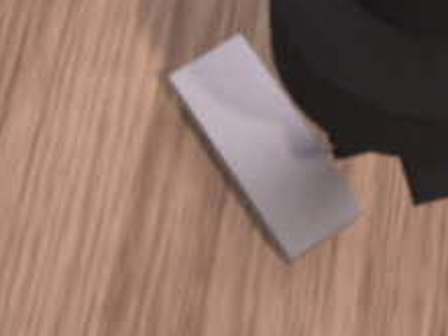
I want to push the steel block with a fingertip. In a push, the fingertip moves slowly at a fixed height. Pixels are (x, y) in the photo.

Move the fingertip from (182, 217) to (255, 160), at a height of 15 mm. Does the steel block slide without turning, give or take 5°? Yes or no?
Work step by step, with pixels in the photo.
In the photo, it goes mostly right.
The center of mass is at (265, 151).
The push's line passes through the center of mass.
Pushing right, through the center of mass, slides it with almost no turn.
Answer: Yes
